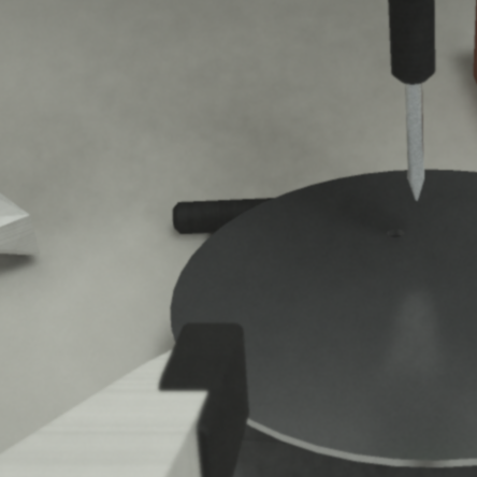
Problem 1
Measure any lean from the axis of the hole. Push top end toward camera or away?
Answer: away

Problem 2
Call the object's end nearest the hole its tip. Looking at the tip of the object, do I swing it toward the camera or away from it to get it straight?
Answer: Toward

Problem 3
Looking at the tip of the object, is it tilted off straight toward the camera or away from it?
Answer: Away

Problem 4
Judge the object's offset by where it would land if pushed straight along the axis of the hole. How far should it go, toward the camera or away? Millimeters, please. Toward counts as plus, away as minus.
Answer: -8 mm

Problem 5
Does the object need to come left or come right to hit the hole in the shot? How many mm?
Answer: Left, 6 mm
